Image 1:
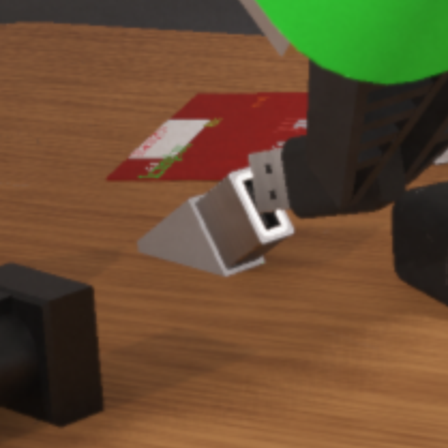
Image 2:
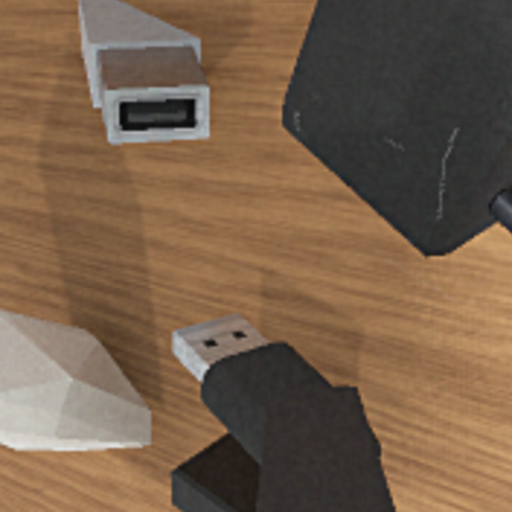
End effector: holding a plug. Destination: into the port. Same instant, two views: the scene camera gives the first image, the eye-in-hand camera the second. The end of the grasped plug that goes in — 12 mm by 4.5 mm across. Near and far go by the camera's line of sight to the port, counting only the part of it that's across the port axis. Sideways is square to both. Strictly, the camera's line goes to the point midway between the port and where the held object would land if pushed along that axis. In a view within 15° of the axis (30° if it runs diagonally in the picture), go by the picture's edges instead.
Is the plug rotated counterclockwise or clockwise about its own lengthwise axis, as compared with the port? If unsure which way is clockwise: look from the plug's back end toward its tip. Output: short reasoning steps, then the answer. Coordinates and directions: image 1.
Across its tip, its midline runs from (255, 153) to (265, 211)
Matched to the port, that would run from (253, 153) to (266, 211)
So it's rolled about 4° clockwise
Final answer: Clockwise

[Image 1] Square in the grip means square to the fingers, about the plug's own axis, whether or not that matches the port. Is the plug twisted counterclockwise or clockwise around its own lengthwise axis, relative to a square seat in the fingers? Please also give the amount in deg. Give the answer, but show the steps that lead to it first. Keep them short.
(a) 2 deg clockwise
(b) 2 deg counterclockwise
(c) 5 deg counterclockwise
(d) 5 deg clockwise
Across its tip, its midline runs from (255, 153) to (265, 211)
Square in the fingers, that would run from (253, 153) to (267, 211)
So it's rolled about 5° clockwise
Final answer: d

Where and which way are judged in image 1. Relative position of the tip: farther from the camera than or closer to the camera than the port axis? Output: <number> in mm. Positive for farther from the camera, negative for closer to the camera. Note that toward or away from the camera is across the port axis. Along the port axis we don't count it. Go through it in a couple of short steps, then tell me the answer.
Image 1: tip at (260, 182), port at (261, 203)
Image 2: tip at (205, 332), port at (158, 114)
Let g be the gap along the axis, d the offset away from image 1's camera, and s the offset downward in image 1
s ≈ -3.6 mm
In image 1 it looks 2.4 mm out along the axis: 0.65 g + 0.76 d = 2.4
In image 2 it looks 33.9 mm out along the axis: 0.47 g - 0.88 d - 0.05 s = 33.9
Solving: g = 29.9 mm, d = -22.4 mm
Final answer: -22.4
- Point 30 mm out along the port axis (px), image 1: (335, 145)
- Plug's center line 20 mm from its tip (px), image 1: (327, 174)
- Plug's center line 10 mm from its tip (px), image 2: (238, 365)
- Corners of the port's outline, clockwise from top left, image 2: (118, 101), (196, 97), (197, 127), (120, 131)
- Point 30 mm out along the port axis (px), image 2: (187, 213)
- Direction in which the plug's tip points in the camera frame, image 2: [-0.57, -0.56, 0.60]
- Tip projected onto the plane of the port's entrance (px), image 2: (177, 228)
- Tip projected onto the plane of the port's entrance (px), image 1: (187, 240)
